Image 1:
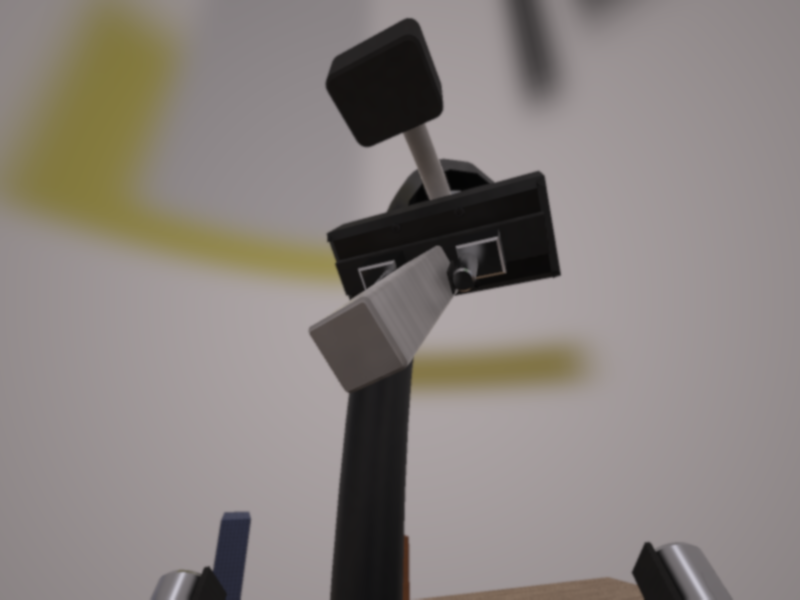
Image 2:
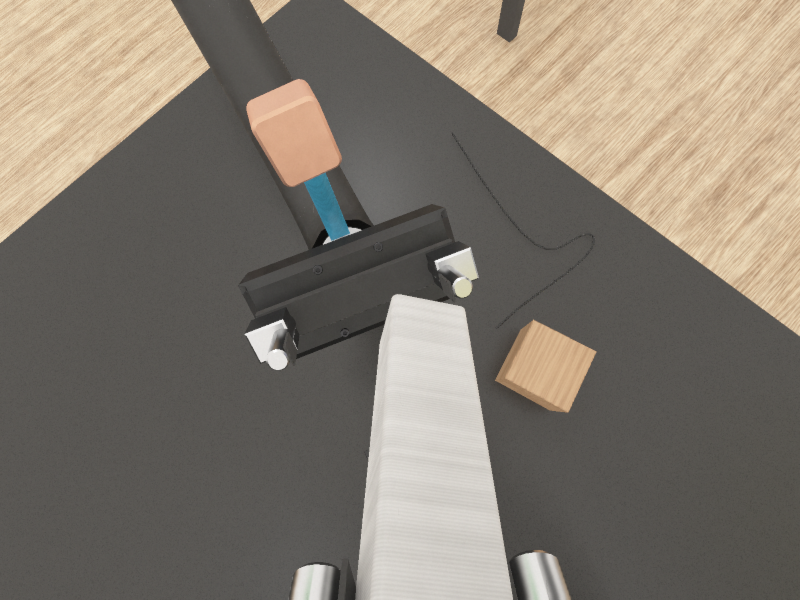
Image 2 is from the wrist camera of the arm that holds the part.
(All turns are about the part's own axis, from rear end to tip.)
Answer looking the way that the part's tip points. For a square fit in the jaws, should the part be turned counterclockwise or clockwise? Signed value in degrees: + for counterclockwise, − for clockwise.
+17
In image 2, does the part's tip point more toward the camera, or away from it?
Away
